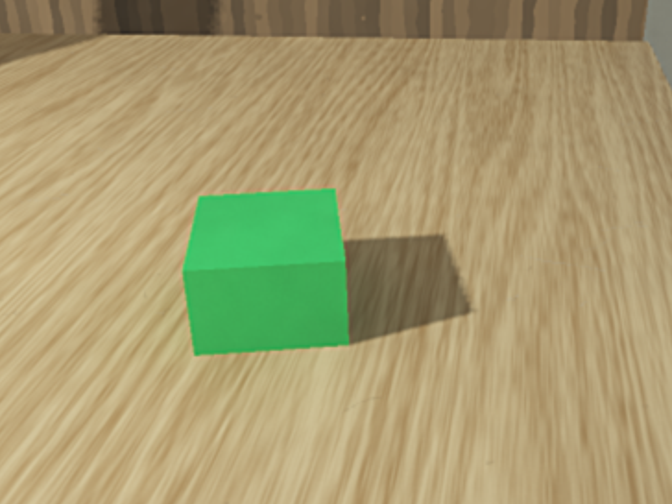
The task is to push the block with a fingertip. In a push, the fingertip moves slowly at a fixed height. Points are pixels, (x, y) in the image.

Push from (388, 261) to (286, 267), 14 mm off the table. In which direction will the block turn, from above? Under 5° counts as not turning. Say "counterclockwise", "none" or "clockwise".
none
